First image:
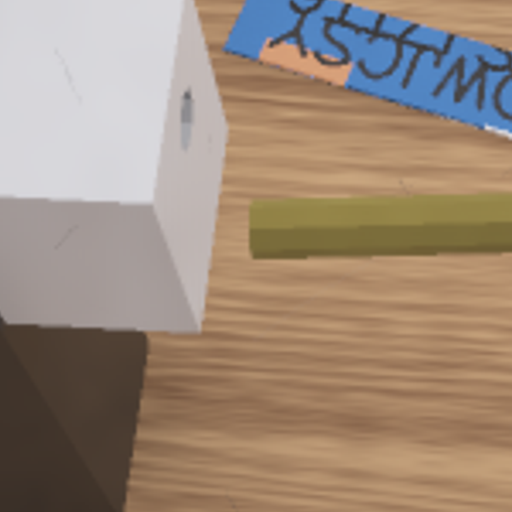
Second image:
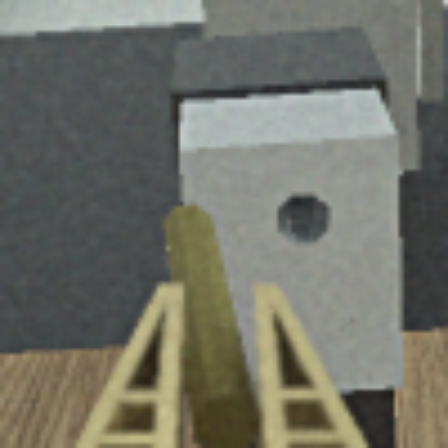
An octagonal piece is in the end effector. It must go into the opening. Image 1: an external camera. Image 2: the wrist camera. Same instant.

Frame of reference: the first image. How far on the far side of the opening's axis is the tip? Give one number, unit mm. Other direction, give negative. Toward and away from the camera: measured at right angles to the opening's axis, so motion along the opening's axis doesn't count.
-10.9

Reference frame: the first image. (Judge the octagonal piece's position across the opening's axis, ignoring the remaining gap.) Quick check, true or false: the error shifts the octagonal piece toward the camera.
True

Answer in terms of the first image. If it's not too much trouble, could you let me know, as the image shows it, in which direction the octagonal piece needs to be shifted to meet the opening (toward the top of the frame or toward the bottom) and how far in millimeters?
Toward the top of the frame, 13.2 mm

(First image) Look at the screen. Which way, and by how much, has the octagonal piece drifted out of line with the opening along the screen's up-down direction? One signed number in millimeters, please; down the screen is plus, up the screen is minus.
+13.2 mm
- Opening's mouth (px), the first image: (186, 120)
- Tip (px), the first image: (252, 229)
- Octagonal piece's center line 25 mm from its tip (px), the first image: (458, 224)
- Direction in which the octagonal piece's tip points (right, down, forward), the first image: [-1.00, 0.03, 0.01]
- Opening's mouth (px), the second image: (303, 219)
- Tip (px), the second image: (188, 227)
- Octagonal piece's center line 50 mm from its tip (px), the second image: (218, 384)
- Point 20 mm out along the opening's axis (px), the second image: (312, 269)
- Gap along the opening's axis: 10.8 mm
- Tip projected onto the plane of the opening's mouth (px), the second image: (189, 202)
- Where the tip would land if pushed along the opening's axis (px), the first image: (164, 225)

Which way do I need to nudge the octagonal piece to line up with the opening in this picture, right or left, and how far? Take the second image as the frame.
Right, 16.7 mm

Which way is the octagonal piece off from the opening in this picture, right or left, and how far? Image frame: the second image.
Left, 16.7 mm
